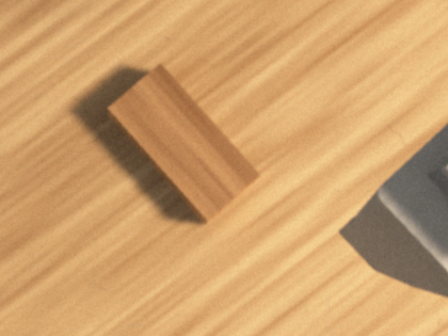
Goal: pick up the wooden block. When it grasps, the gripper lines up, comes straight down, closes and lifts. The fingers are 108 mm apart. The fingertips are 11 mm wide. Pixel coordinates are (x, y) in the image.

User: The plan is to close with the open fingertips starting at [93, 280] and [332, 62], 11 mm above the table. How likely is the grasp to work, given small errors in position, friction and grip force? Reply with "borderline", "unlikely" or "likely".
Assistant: borderline
